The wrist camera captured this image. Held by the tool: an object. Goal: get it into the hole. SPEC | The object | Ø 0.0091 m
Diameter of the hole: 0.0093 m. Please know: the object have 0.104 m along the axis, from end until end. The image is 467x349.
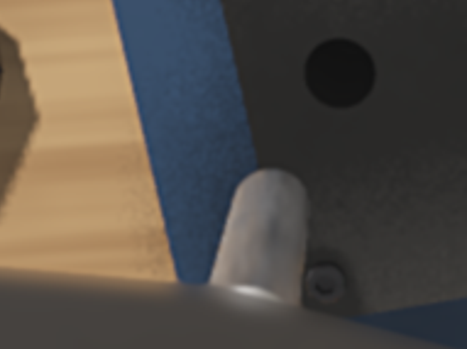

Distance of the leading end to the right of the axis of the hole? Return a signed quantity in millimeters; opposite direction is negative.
-2.4
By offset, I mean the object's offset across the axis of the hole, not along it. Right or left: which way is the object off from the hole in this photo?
It's off to the left.
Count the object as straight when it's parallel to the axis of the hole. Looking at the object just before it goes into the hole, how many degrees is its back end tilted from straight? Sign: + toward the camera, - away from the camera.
+7°
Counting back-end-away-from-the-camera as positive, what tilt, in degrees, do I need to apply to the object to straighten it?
7 degrees
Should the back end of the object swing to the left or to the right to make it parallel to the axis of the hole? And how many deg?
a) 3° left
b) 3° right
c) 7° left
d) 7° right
a
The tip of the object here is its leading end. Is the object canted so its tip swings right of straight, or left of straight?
Left
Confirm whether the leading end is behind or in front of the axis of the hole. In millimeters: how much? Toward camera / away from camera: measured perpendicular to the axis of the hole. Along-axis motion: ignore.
13.4 mm behind
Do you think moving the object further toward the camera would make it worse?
No
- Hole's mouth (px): (339, 73)
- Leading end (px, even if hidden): (271, 205)
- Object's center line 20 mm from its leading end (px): (262, 254)
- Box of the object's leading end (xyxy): [241, 174, 301, 235]
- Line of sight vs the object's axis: 15°
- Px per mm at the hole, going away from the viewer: 7.5
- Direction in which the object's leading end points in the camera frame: [0.00, 0.00, 1.00]
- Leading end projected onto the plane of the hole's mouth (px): (288, 160)
